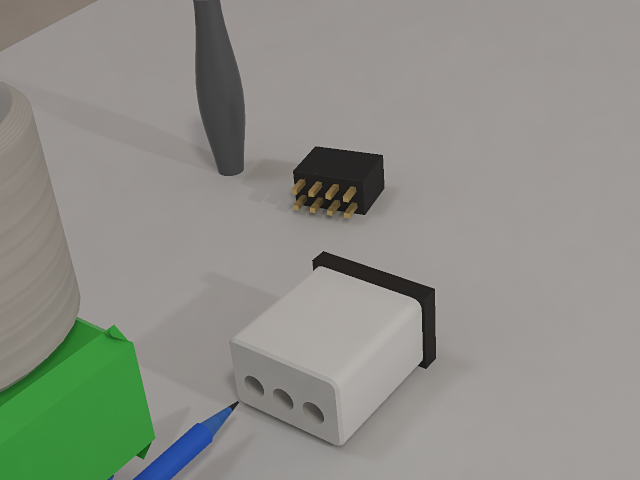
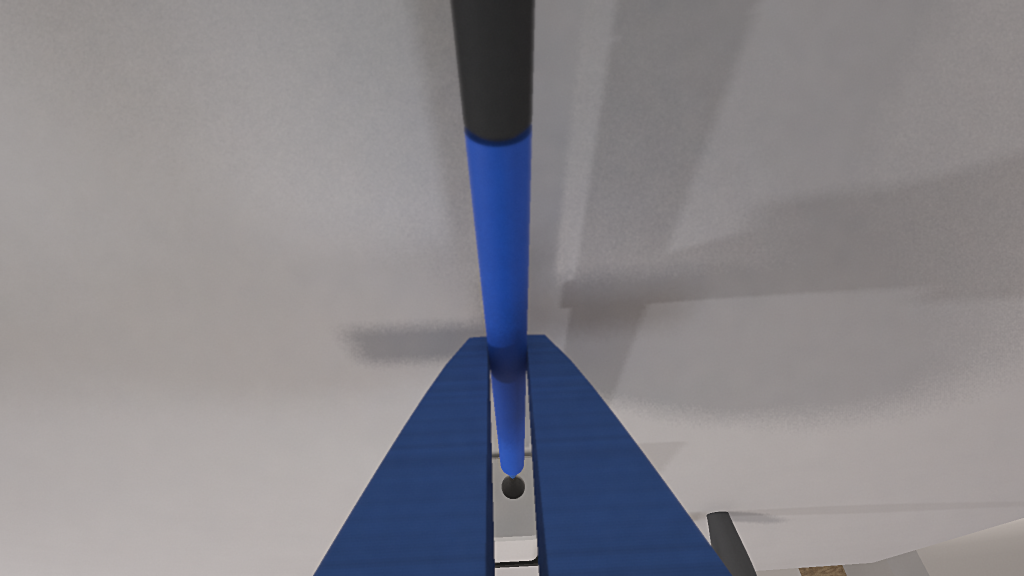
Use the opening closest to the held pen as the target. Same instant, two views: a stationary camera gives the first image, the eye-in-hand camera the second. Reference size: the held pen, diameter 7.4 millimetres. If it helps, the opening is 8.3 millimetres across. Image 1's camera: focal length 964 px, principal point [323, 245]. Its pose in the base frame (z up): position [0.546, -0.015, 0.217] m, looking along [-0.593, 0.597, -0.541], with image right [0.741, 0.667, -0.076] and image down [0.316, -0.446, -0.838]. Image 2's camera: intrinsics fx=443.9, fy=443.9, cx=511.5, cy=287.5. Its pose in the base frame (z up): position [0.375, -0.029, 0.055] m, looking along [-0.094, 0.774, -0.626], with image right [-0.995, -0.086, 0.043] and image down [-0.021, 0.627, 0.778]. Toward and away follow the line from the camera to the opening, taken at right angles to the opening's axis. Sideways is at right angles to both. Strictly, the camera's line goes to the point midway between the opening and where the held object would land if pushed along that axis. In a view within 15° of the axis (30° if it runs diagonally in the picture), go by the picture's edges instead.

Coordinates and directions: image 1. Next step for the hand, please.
It's lined up and straight, so slide it straight in.
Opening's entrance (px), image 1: [254, 386]
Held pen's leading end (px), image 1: [238, 402]
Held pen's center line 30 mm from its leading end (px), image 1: [172, 460]
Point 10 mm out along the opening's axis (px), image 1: [234, 404]
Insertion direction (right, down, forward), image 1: [0.59, -0.48, 0.65]
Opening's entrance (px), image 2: [513, 486]
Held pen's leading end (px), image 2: [512, 478]
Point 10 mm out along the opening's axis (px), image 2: [512, 478]
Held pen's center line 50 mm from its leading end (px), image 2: [510, 420]
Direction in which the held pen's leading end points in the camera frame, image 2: [0.01, 0.63, 0.78]
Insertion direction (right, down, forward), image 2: [0.02, 0.63, 0.78]
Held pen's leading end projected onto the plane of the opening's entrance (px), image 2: [513, 485]
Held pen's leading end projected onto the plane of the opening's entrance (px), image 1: [254, 387]
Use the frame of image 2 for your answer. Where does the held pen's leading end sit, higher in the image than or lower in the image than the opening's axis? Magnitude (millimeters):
Higher, 0.4 mm
